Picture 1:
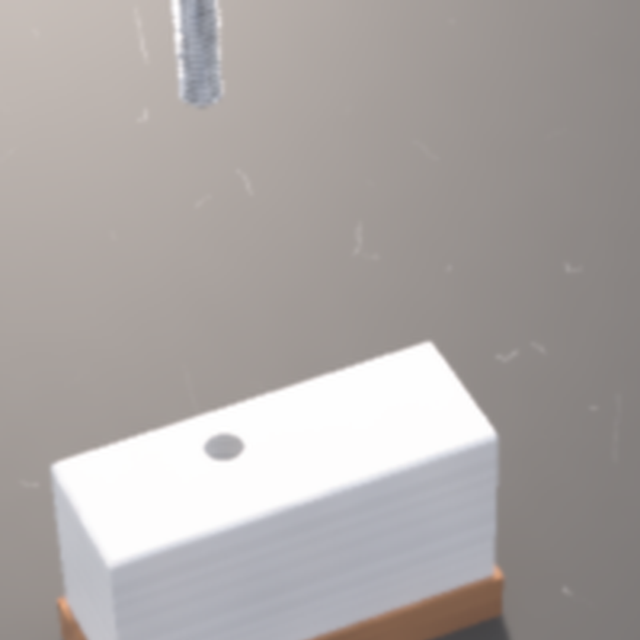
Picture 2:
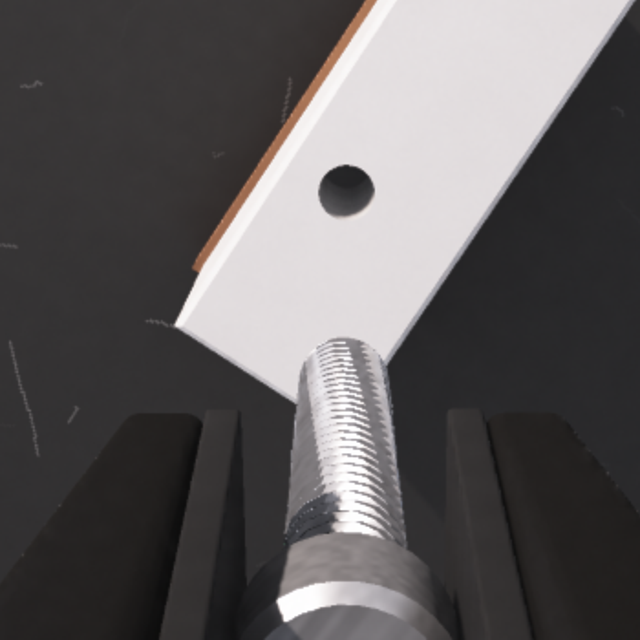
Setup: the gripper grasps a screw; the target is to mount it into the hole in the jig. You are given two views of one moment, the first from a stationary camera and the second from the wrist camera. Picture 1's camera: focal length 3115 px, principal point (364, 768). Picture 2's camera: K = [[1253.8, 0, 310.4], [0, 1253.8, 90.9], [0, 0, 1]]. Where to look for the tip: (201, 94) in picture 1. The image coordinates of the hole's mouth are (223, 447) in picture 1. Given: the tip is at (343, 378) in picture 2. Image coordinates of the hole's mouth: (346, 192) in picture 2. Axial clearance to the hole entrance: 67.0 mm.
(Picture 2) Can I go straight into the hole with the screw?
Yes. It's lined up and straight, so push it straight in.
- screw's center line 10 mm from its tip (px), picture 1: (197, 34)
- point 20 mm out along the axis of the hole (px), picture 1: (218, 349)
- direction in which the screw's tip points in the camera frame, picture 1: [0.01, 0.64, 0.77]
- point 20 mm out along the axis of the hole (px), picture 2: (346, 227)
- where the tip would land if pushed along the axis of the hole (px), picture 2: (345, 194)
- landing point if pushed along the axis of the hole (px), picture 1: (222, 447)

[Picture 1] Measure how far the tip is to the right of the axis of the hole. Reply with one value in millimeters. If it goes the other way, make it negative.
-0.2
